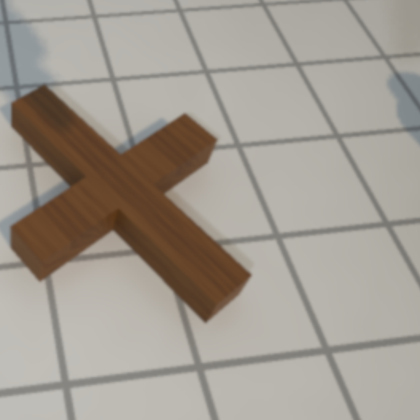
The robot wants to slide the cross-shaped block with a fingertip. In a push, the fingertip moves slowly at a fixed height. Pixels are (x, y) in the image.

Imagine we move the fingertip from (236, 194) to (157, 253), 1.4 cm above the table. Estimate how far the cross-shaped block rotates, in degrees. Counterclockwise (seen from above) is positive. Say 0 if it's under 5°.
-20
